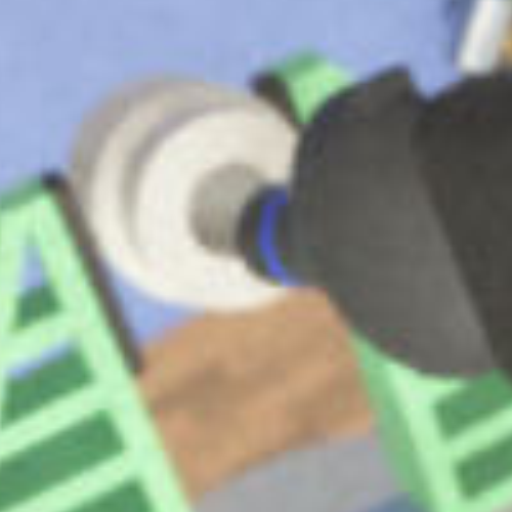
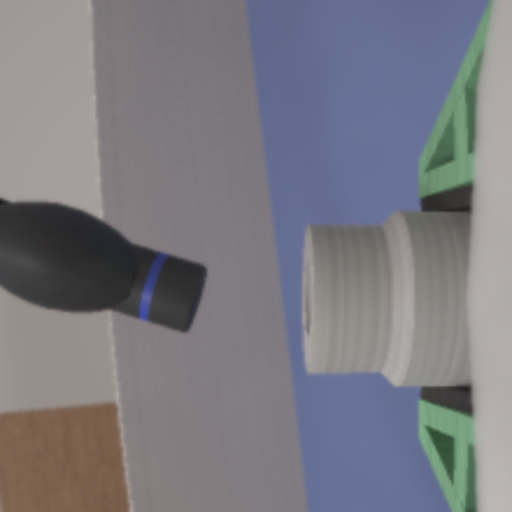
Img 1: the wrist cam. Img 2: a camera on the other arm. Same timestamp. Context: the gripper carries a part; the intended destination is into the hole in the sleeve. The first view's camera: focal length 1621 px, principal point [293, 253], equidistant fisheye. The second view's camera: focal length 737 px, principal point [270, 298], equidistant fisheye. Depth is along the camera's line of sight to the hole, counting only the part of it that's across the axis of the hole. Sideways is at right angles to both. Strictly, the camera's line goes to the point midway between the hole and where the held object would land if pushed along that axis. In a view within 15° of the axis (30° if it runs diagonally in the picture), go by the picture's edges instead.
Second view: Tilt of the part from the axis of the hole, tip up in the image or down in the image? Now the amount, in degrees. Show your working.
Tip at [197, 299]
20 mm back along its center line: [22, 245]
If it were straight, that would be at [12, 299]
The difference has a component of 54.1 px up in the image
At about 9.32 px/mm, that's 54.1 / 9.32 = 5.8 mm
Its rear end leans asin(5.8 / 20) = 17° that way, so its tip points down in the image
=> 17° down
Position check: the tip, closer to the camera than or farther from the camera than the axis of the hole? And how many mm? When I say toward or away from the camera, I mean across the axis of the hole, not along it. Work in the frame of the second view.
0.1 mm farther
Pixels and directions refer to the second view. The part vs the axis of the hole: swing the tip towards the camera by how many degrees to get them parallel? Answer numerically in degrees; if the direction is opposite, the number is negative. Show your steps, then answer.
If it were straight, the part would be seen about 94° from end-on
It's seen about 96° from end-on
Its rear end leans 96 - 94 = 2° farther from the camera, so its tip points closer to the camera
=> -2
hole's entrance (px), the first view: [234, 211]
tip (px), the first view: [277, 234]
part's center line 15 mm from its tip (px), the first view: [404, 233]
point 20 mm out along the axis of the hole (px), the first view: [318, 256]
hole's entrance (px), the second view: [307, 298]
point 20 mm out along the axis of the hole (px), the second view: [115, 298]
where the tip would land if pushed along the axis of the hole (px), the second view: [307, 299]
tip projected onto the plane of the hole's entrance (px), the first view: [232, 210]
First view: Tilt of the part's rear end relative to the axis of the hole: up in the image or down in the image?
up
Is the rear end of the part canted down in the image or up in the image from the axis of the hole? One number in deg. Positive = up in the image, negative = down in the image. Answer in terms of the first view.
+15
